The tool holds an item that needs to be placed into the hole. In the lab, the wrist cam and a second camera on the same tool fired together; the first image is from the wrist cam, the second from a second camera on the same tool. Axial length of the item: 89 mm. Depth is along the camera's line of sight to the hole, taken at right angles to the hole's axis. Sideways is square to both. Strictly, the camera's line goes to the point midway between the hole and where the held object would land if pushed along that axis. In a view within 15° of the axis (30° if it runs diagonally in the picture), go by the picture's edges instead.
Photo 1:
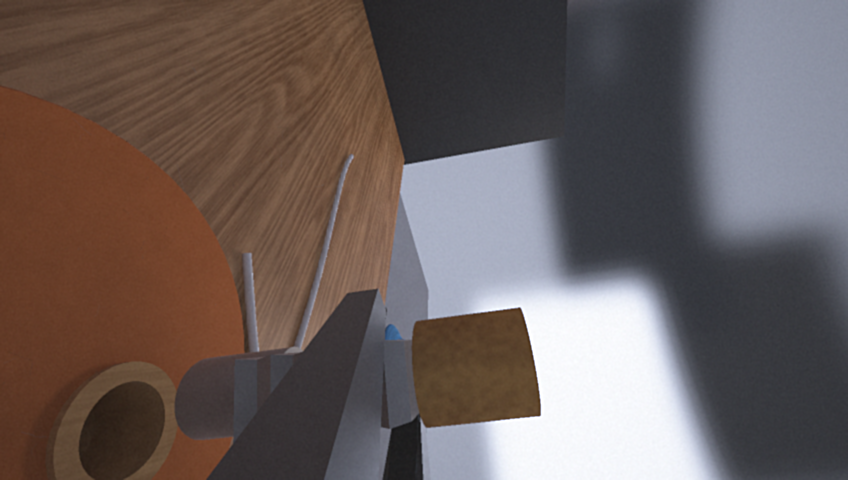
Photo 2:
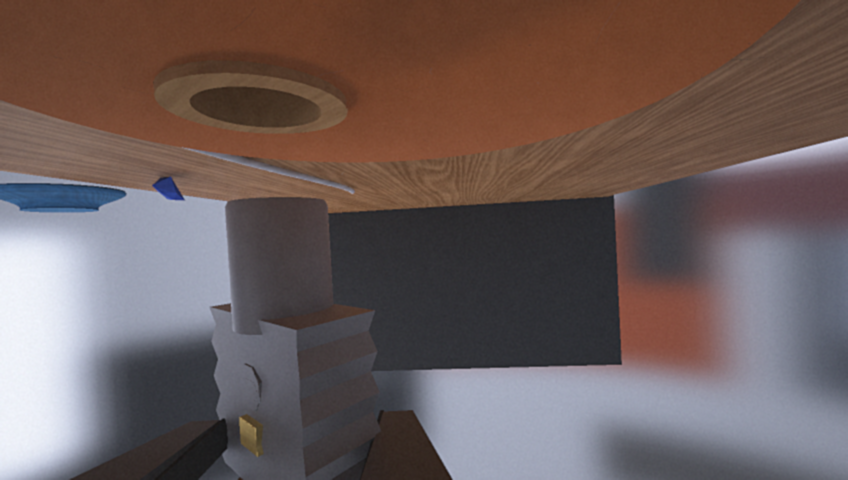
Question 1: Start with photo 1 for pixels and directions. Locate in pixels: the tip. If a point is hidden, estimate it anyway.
(203, 397)

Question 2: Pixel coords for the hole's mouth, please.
(127, 429)

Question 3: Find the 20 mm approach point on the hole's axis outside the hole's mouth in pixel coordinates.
(195, 422)

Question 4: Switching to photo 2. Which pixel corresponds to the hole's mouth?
(260, 110)

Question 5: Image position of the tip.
(278, 201)

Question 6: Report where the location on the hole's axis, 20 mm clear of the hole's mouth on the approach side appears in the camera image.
(266, 210)

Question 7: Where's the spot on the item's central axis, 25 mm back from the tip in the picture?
(285, 314)

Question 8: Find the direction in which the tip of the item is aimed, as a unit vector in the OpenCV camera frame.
[-0.05, -1.00, -0.03]

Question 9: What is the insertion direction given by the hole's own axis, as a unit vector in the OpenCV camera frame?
[-0.05, -1.00, -0.02]

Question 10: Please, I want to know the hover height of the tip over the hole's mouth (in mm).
18

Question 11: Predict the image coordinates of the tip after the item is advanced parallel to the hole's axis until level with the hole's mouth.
(273, 121)

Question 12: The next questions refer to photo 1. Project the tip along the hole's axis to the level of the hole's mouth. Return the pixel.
(146, 404)

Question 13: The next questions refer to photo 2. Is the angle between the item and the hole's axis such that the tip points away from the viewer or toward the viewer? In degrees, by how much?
0.6 degrees toward

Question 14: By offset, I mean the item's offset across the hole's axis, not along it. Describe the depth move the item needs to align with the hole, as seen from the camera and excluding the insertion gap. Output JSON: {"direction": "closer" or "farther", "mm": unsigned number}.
{"direction": "closer", "mm": 7}

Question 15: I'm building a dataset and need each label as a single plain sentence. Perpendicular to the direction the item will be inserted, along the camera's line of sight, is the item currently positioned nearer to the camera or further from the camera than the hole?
It is positioned further from the camera.
